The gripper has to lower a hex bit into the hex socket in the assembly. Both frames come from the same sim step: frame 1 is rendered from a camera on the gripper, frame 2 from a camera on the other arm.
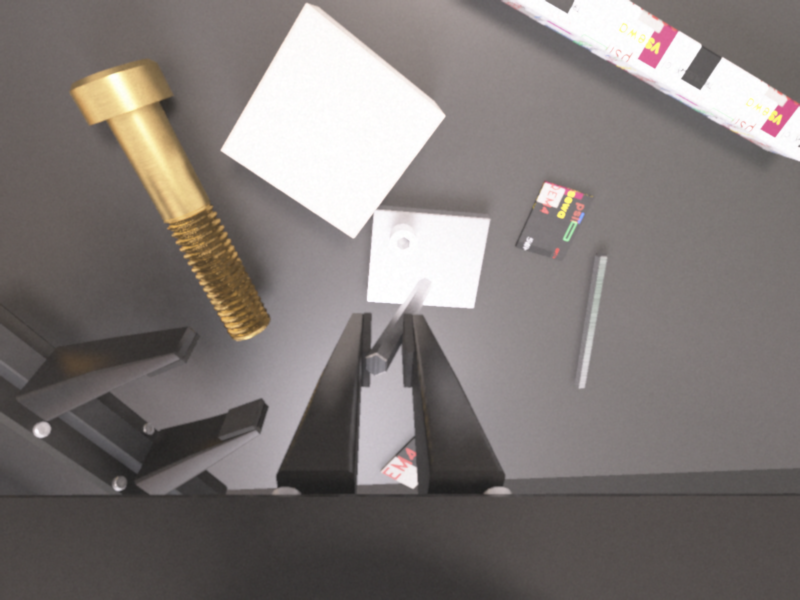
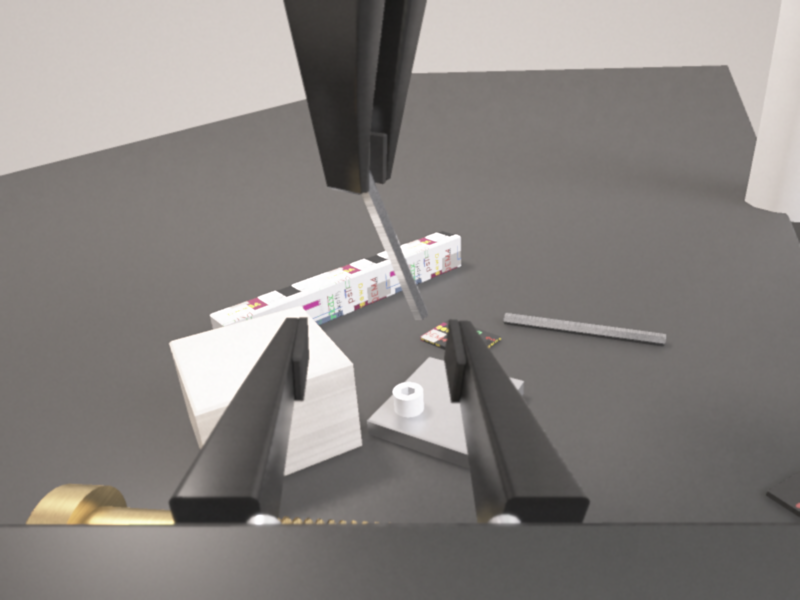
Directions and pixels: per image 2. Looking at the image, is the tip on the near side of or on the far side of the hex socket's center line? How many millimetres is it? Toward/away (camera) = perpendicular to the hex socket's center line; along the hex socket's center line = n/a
far side, 4.3 mm

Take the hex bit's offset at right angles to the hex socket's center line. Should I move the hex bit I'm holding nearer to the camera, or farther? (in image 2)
I should move it nearer.

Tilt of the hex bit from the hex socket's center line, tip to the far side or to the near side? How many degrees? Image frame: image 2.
far side, 8 deg

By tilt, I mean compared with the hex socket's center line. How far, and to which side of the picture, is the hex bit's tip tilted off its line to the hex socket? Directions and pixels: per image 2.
17° to the right

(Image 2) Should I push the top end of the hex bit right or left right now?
Right

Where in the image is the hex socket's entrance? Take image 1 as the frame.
[403, 243]

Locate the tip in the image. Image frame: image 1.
[425, 284]

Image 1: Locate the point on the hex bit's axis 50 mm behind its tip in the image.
[398, 328]

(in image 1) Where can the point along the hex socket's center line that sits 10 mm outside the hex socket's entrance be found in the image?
[404, 252]

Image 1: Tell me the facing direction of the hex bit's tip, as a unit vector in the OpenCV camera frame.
[0.19, -0.27, 0.94]

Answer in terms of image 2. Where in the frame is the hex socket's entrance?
[407, 391]

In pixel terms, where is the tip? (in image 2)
[421, 316]

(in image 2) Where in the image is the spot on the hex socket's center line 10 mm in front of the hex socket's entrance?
[406, 369]

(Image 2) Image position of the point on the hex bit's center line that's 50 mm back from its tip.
[372, 198]

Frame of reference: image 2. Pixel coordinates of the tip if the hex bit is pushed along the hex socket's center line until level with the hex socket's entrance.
[425, 383]

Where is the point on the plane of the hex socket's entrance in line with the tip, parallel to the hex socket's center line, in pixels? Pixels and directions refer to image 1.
[419, 252]
